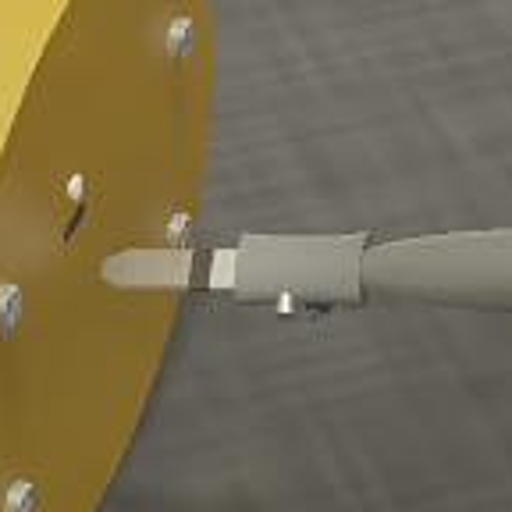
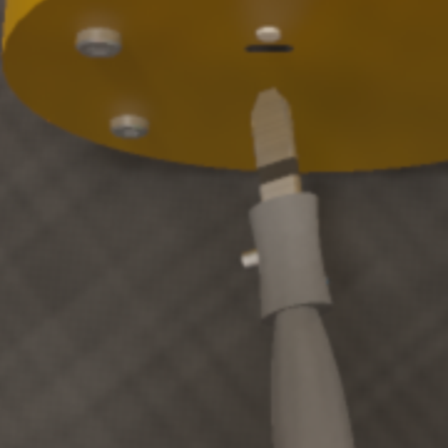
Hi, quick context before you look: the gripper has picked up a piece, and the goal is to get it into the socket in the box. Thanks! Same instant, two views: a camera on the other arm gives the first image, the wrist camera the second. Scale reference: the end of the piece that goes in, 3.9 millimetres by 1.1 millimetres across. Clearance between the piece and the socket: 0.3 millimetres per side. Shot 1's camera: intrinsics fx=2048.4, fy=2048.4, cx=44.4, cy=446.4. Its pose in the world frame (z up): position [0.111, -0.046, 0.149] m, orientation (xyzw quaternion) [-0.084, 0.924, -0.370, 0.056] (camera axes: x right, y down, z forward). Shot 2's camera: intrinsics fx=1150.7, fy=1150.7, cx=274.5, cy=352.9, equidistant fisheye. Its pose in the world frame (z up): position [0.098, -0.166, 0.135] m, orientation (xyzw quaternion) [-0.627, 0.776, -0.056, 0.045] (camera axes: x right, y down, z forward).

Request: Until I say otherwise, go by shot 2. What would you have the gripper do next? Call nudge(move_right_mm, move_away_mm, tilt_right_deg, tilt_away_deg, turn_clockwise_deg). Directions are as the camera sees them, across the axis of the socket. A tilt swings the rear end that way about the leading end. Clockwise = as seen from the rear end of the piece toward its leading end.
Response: nudge(0.1, -4.3, -6, 12, 24)

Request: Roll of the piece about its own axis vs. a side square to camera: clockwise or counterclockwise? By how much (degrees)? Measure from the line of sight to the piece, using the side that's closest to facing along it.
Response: Hard to tell from this view: probably between 16° counterclockwise and 44° counterclockwise. A closer look or another angle would help.
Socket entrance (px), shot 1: (74, 222)
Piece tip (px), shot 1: (102, 269)
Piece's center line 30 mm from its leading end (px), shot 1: (461, 270)
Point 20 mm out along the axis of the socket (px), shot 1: (305, 279)
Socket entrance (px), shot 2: (268, 48)
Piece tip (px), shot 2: (267, 91)
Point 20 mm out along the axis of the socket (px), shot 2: (268, 265)
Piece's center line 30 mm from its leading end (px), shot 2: (307, 399)
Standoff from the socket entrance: 0.0025 m
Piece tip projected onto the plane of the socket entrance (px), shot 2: (267, 66)
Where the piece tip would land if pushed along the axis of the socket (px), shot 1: (75, 262)
